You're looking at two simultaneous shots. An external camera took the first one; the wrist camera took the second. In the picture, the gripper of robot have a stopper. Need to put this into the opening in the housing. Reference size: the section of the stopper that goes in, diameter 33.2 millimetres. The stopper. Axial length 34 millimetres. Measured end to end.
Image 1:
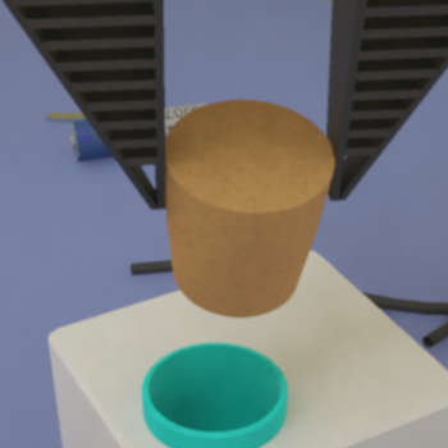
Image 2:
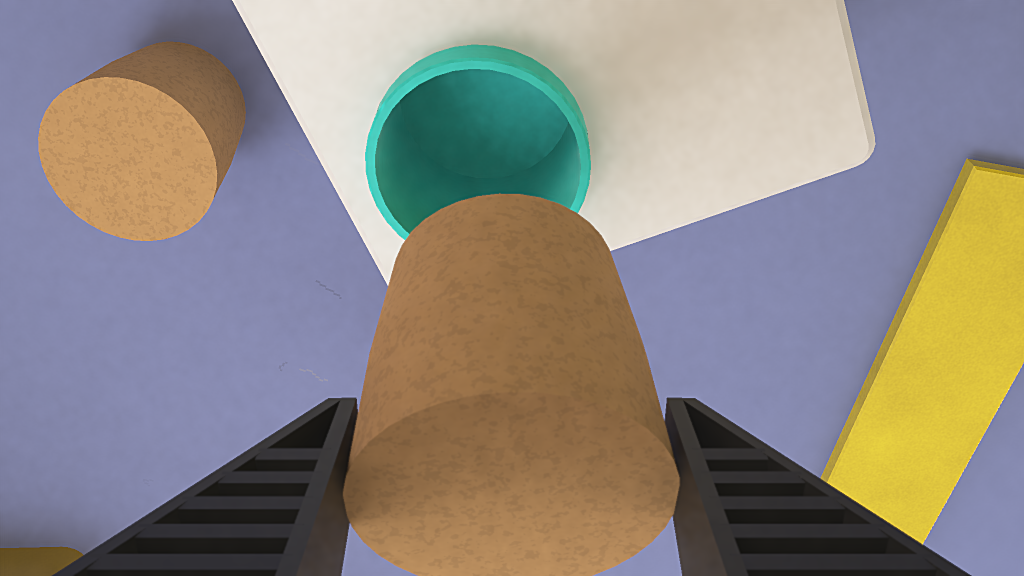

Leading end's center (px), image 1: (236, 270)
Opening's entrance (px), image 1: (214, 386)
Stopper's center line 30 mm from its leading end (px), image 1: (247, 169)
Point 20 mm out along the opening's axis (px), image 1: (214, 323)
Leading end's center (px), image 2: (504, 282)
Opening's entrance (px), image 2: (477, 169)
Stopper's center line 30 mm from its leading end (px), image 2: (510, 468)
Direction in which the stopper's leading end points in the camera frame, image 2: [-0.03, -0.68, 0.73]
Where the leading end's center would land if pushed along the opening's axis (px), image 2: (508, 173)
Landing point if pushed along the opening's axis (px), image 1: (234, 387)
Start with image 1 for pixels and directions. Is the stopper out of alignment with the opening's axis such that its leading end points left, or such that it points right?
Left
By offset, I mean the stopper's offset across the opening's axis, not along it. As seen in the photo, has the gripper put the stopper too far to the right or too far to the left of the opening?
It has put it too far to the right.
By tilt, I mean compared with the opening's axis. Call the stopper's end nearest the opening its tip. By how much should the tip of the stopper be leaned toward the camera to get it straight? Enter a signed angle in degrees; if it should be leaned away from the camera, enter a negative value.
11.8°
